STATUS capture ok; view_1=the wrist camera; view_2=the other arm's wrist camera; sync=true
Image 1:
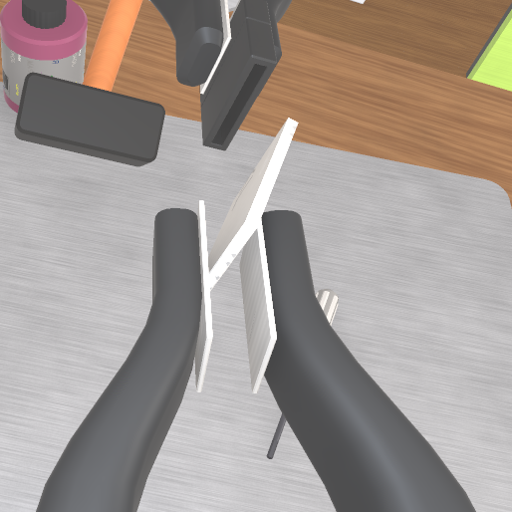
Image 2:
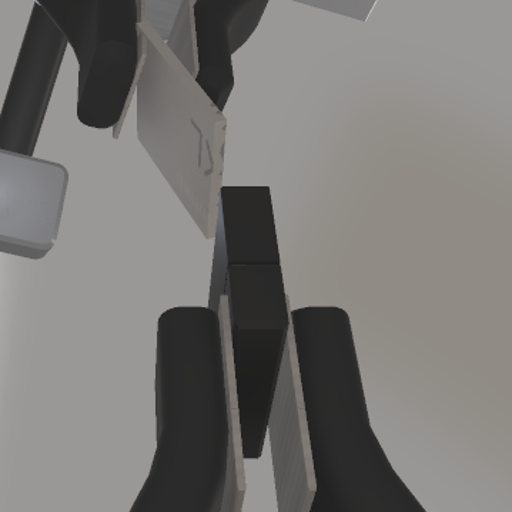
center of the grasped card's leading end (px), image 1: [263, 164]
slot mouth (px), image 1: [237, 107]
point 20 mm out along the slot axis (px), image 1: [243, 169]
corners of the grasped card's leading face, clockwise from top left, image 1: [288, 116], [298, 122], [242, 205], [233, 200]
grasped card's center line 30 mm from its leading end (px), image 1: [222, 262]
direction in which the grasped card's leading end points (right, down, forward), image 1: [0.38, -0.66, 0.65]
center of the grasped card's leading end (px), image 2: [216, 183]
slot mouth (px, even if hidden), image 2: [234, 262]
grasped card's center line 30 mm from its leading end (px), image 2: [145, 87]
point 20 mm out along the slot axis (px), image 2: [225, 168]
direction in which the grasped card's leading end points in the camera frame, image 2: [0.37, 0.71, -0.59]
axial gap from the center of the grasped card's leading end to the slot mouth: 26.5 mm
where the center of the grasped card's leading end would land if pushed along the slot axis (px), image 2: [228, 303]
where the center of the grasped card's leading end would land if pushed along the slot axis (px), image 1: [252, 79]

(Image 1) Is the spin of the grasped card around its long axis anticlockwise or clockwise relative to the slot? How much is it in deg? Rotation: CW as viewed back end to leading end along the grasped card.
clockwise, 0.8°

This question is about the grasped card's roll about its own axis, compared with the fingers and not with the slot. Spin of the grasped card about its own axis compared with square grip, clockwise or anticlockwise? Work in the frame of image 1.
clockwise

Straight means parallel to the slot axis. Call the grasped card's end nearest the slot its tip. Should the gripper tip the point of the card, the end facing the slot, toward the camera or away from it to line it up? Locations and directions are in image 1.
Toward the camera

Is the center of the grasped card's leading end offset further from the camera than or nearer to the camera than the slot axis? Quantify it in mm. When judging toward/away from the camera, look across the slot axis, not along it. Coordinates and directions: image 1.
nearer, 7.5 mm

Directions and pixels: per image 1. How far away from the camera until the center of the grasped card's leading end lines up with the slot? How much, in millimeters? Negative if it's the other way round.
7.5

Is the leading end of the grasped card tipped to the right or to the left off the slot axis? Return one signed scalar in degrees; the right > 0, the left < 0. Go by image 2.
21.8

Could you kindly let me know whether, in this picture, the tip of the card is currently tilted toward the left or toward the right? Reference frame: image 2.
The tip is tilted toward the right.
